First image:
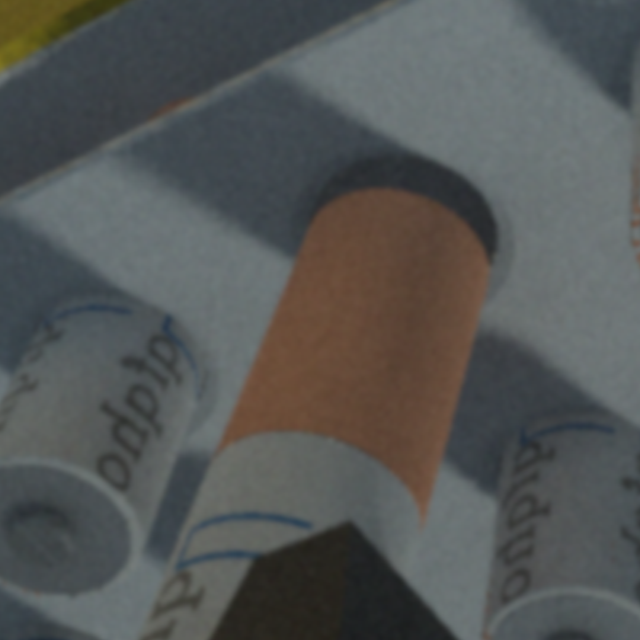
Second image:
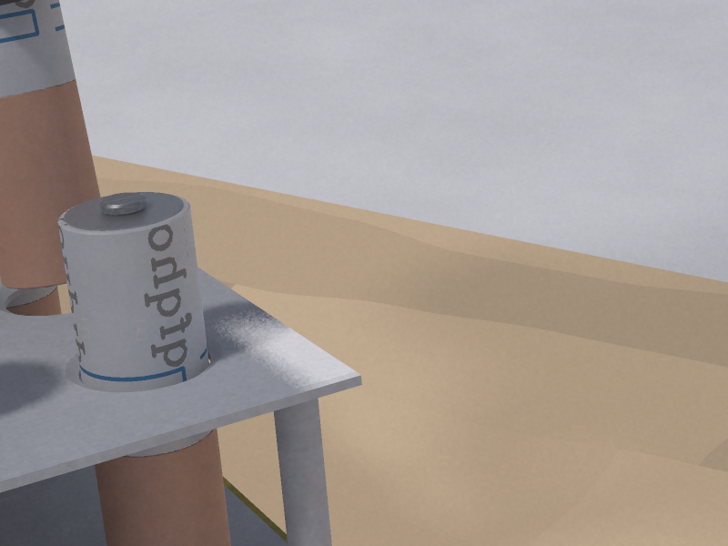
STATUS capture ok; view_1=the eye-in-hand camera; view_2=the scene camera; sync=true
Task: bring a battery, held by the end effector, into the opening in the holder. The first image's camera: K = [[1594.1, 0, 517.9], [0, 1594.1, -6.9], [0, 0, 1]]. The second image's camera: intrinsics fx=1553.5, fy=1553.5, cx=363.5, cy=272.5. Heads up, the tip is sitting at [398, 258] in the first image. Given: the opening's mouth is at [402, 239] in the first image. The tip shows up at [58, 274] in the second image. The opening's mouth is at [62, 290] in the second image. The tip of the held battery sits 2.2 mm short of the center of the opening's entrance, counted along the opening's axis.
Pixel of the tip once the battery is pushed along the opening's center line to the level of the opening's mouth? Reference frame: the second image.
[61, 290]

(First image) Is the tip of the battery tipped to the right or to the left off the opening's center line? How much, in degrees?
4° right

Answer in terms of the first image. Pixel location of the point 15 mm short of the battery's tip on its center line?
[348, 405]

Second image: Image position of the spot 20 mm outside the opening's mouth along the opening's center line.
[39, 138]

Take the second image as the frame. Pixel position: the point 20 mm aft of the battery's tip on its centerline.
[24, 119]

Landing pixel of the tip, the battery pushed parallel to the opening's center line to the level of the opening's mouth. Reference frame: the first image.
[401, 241]

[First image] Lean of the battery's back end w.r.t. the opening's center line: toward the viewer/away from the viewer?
away

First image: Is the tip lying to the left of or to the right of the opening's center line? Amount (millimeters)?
0 mm

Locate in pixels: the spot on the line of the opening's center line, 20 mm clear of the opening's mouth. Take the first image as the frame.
[362, 419]

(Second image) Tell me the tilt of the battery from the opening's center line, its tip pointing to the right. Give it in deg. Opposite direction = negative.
4
